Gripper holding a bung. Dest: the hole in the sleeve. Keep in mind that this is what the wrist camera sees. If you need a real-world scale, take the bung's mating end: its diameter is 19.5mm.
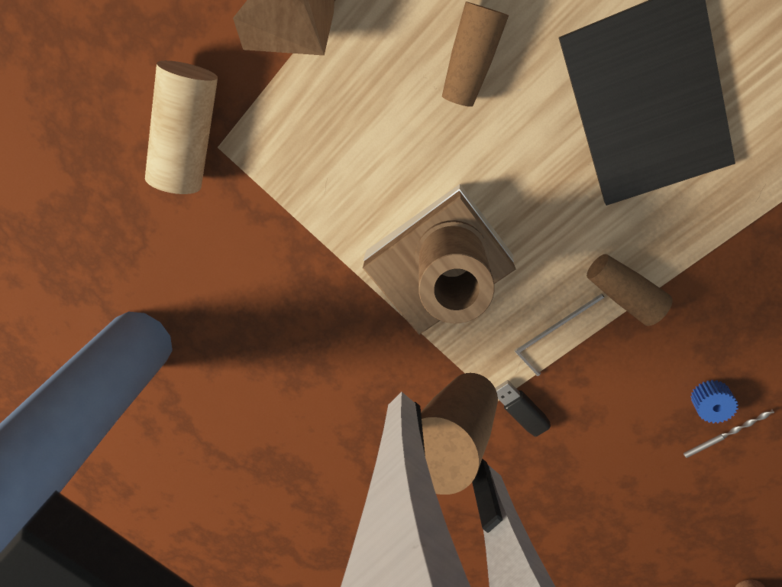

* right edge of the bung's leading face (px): (497, 396)
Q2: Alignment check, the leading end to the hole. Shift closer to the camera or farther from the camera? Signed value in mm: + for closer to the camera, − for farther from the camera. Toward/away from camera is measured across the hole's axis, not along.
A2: -0.1
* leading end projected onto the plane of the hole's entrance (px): (457, 289)
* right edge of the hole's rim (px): (479, 286)
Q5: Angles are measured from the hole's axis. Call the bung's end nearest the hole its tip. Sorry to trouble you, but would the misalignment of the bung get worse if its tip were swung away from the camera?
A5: Yes
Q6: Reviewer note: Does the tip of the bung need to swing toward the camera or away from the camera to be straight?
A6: The tip needs to swing 13.7° toward the camera.
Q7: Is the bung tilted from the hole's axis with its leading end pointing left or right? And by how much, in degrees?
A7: right, 14.5°
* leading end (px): (472, 397)
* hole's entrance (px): (456, 289)
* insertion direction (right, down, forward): [0.05, -0.39, 0.92]
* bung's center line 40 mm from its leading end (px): (440, 452)
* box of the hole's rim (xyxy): [434, 268, 479, 310]
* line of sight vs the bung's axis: 23.8°
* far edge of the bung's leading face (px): (474, 420)
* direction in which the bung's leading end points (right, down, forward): [0.33, -0.19, 0.92]
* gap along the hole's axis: 88.9 mm
